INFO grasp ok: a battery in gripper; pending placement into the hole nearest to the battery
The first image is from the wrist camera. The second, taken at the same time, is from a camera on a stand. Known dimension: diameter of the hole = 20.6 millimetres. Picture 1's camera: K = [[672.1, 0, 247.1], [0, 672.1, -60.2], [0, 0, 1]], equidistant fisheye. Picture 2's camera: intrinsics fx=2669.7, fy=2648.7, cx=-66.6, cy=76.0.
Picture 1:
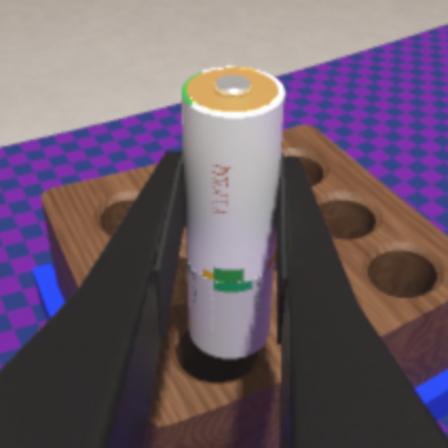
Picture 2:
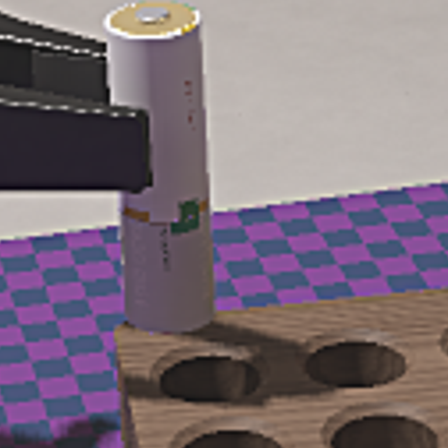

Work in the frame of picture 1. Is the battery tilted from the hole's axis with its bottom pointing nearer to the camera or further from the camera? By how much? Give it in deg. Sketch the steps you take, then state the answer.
Bottom at [229, 329]
50 mm back along its center line: [231, 157]
If it were straight, that would be at [231, 157]
The difference has a component of 0.0 px nearer to the camera
At about 2.99 px/mm, that's 0.0 / 2.99 = 0.0 mm
Its tail end leans asin(0.0 / 50) = 0° that way
So: 0°
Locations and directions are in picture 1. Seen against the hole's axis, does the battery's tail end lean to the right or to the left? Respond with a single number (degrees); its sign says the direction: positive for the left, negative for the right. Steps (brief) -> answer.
Bottom at [229, 329]
50 mm back along its center line: [231, 157]
If it were straight, that would be at [231, 157]
The difference has a component of 0.0 px to the left
At about 5.33 px/mm, that's 0.0 / 5.33 = 0.0 mm
Its tail end leans asin(0.0 / 50) = 0° that way
So: 0
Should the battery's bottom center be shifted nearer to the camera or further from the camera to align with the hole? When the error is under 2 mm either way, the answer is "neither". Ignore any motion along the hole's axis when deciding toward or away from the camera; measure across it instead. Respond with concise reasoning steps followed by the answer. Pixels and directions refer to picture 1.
Picture 1: bottom at [229, 329], hole at [216, 346]
Picture 2: bottom at [170, 313], hole at [209, 372]
Let g be the gap along the axis, d the offset away from picture 1's camera, and s the offset to the right in picture 1
s ≈ 3.1 mm
In picture 1 it looks 4.2 mm out along the axis: 0.63 g + 0.78 d - 0.01 s = 4.2
In picture 2 it looks 12.3 mm out along the axis: 0.86 g - 0.18 d - 0.48 s = 12.3
Solving: g = 14.7 mm, d = -6.4 mm
So: Further
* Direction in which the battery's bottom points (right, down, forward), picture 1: [-0.02, 0.96, 0.28]
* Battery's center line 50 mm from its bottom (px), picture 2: [156, 88]
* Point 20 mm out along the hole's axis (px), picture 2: [204, 286]
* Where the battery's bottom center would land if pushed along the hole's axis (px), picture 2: [174, 375]
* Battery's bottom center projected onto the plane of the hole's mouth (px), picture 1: [229, 366]
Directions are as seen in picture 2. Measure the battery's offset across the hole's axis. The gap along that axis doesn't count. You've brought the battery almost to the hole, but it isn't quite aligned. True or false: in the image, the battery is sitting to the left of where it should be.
True
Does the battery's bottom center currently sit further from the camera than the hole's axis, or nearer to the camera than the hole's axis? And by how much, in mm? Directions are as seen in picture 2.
Nearer, 0.6 mm
